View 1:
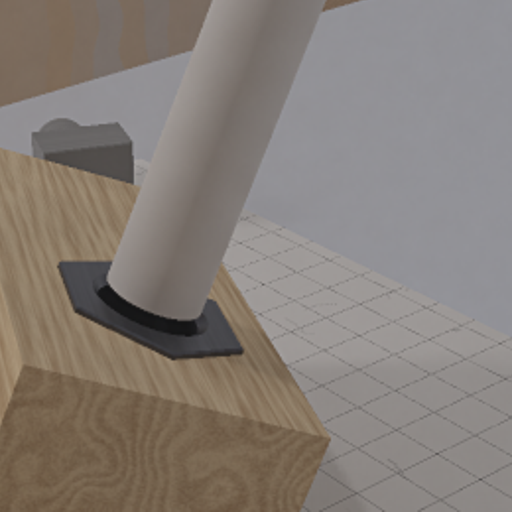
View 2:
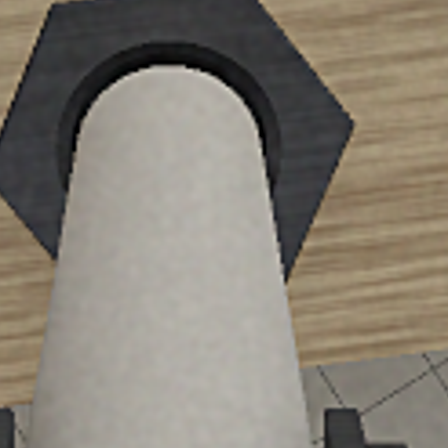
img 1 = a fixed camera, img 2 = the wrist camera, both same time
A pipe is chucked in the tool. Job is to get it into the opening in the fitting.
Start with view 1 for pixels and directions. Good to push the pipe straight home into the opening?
Yes. It's lined up and straight, so guide it straight in.
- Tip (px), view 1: (154, 294)
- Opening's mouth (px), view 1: (150, 303)
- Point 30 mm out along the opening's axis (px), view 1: (203, 168)
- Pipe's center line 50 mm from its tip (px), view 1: (243, 64)
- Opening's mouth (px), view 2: (168, 150)
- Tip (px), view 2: (168, 155)
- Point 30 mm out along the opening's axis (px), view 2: (168, 227)
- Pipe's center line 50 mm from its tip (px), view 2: (168, 298)
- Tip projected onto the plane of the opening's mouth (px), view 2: (168, 150)
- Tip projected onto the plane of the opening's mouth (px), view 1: (150, 303)
